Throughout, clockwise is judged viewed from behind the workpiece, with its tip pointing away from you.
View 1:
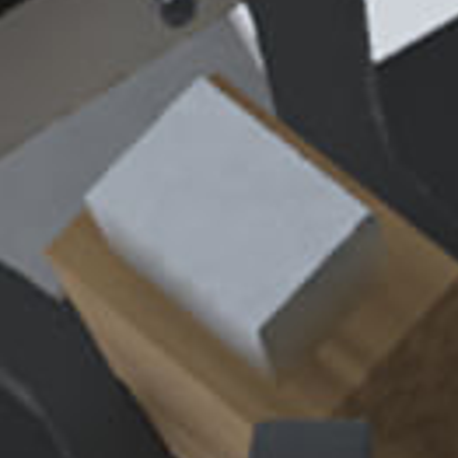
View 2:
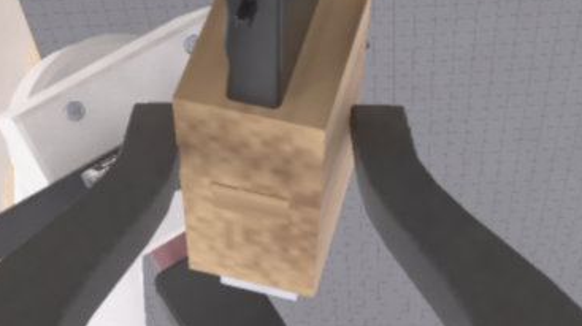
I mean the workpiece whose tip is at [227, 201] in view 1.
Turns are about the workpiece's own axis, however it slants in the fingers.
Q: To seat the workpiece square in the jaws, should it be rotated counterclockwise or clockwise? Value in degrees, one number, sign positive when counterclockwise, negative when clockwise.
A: 15
